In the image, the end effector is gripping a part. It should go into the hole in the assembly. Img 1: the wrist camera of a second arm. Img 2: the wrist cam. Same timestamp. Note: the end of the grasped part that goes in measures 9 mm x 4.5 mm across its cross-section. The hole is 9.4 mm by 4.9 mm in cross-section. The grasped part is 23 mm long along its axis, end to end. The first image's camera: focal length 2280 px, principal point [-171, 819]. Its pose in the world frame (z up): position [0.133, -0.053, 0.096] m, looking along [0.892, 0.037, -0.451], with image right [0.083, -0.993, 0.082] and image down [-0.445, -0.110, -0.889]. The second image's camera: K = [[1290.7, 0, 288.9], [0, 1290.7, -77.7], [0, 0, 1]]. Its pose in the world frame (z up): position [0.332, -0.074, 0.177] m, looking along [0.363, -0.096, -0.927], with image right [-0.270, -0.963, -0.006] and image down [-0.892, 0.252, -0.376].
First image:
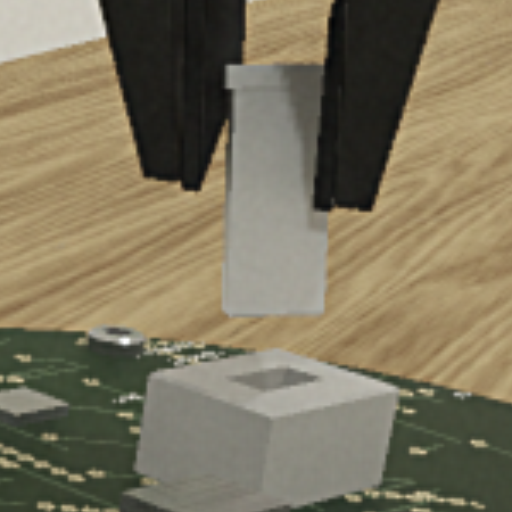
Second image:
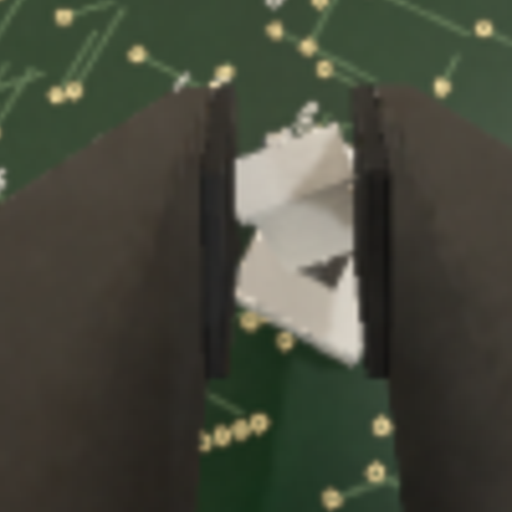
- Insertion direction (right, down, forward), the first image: [-0.08, 0.89, 0.45]
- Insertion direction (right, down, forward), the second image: [0.01, 0.38, 0.93]
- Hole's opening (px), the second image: [334, 239]
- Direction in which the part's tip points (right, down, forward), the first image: [0.02, 0.95, 0.31]
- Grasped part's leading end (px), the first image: [272, 314]
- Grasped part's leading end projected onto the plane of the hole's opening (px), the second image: [322, 246]

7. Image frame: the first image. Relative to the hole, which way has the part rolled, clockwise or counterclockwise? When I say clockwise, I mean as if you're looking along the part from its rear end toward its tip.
Clockwise

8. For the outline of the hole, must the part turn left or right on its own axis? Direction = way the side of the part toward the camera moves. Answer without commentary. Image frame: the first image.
Right
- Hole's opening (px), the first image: [275, 378]

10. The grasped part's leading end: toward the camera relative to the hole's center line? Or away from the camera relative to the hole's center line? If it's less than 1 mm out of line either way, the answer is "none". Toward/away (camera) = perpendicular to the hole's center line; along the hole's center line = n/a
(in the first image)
none

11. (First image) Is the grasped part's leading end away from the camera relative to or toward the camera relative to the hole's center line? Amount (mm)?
Toward, 1 mm

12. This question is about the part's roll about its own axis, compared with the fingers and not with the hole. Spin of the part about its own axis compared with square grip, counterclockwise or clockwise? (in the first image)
Counterclockwise
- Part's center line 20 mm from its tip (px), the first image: [279, 92]

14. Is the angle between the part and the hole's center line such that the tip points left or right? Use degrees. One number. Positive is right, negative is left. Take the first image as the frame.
+8

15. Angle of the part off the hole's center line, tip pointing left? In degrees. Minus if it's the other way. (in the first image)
-8
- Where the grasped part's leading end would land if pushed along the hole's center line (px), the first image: [261, 378]
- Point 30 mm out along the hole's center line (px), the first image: [331, 54]

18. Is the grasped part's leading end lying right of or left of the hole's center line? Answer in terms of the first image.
Left

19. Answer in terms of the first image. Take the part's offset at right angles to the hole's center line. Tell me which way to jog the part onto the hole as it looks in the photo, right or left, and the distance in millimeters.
Right, 1 millimeter

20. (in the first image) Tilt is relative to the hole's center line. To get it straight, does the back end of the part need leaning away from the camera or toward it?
Toward the camera

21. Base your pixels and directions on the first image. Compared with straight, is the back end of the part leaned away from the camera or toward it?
Away from the camera
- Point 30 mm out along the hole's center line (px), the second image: [343, 186]
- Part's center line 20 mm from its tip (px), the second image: [292, 179]
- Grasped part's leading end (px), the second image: [323, 238]
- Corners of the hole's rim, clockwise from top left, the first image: [224, 378], [285, 366], [325, 379], [264, 391]

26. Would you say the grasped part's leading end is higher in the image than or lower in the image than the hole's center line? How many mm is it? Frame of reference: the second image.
Lower, 1 mm

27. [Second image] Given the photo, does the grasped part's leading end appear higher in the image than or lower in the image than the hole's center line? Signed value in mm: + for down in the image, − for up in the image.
+1
